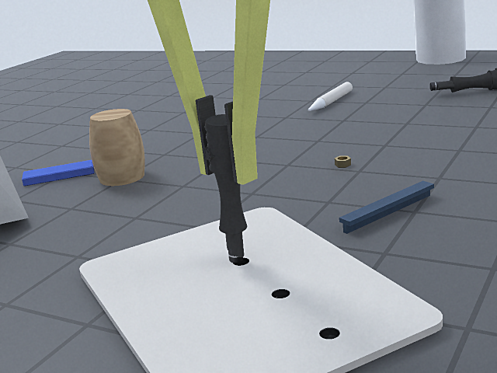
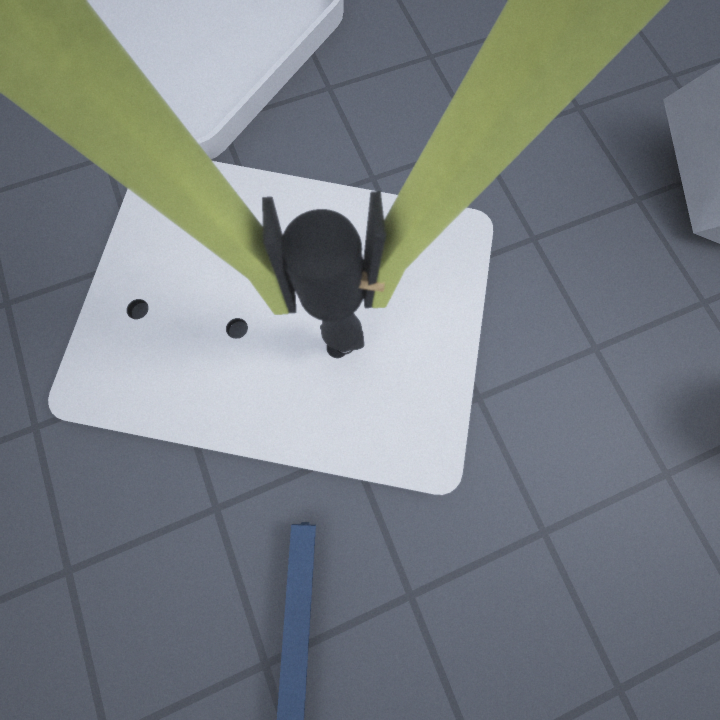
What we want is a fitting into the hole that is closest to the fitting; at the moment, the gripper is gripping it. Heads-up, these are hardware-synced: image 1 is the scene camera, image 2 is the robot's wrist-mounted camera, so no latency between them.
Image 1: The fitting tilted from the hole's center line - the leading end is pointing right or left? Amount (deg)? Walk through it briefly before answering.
Leading end at (236, 259)
50 mm back along its center line: (227, 167)
If it were straight, that would be at (224, 165)
The difference has a component of 2.8 px right
At about 2.12 px/mm, that's 2.8 / 2.12 = 1.3 mm
Its rear end leans asin(1.3 / 50) = 1° that way, so its leading end points left
So: left, 1°

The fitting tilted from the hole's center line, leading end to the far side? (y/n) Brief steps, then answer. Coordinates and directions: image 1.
Leading end at (236, 259)
50 mm back along its center line: (227, 167)
If it were straight, that would be at (224, 165)
The difference has a component of 2.0 px to the near side
At about 0.71 px/mm, that's 2.0 / 0.71 = 2.8 mm
Its rear end leans asin(2.8 / 50) = 3° that way, so its leading end points to the far side
So: yes

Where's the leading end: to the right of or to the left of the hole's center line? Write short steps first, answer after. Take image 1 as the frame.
Leading end at (236, 259), hole at (241, 261)
Gap along the axis ≈ 0.4 mm
Pushed straight in, it lands at (236, 260)
Its miss has a component of 4.6 px left
Scale that way ≈ 2.01 px/mm
Offset = 4.6 / 2.01 = 2.3 mm
So: left

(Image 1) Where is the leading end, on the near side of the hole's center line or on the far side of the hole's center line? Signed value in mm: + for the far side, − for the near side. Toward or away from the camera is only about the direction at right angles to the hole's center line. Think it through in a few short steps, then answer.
Image 1: leading end at (236, 259), hole at (241, 261)
Image 2: leading end at (345, 345), hole at (337, 347)
Let g be the gap along the axis, d the offset away from image 1's camera, and s the offset to the right in image 1
s ≈ -2.3 mm
In image 1 it looks 1.3 mm out along the axis: 0.89 g + 0.46 d = 1.3
In image 2 it looks 0.4 mm out along the axis: 0.27 g - 0.64 d - 0.72 s = 0.4
Solving: g = 0.4 mm, d = 2.1 mm
So: +2.1

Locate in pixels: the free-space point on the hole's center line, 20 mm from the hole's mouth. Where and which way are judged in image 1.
(236, 225)

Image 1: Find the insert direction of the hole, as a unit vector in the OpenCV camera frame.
[0.10, 0.93, 0.36]

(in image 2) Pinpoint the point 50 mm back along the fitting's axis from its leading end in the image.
(331, 291)

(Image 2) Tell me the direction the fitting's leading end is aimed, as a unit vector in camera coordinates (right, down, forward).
[0.04, 0.25, 0.97]

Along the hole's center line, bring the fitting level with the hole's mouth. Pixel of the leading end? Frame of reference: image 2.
(345, 345)
